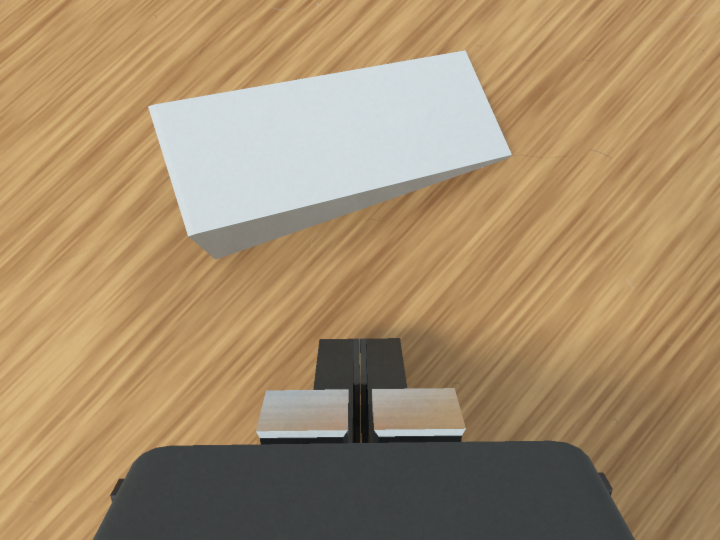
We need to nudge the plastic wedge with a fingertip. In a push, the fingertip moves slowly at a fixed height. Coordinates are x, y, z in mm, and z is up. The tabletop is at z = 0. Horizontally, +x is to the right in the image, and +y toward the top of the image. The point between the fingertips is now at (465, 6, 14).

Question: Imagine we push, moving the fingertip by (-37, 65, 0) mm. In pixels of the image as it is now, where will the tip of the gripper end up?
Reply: (249, 174)

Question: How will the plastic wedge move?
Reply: It slides, and turns clockwise by about 25° (seen from above).

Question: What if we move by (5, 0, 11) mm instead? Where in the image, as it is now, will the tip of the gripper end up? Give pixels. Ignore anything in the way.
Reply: (377, 368)

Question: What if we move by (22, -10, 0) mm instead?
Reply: (429, 400)
